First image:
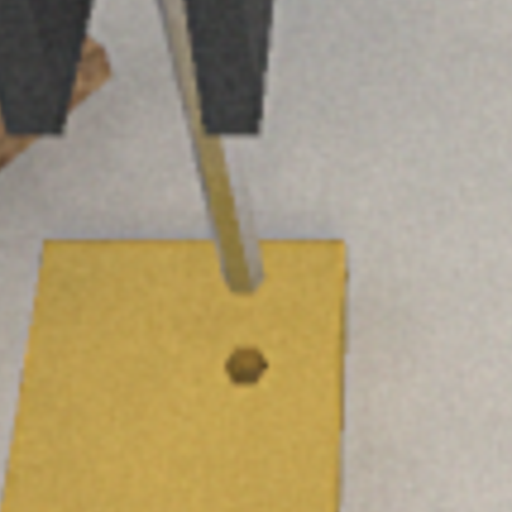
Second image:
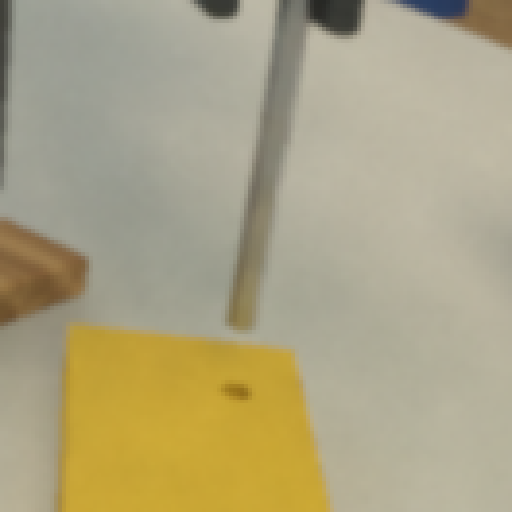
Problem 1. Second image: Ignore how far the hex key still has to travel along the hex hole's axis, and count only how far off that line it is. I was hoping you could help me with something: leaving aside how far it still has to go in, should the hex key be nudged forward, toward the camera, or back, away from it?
forward

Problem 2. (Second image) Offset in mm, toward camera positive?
-5.7 mm

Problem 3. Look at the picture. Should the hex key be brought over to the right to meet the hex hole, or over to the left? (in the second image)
right
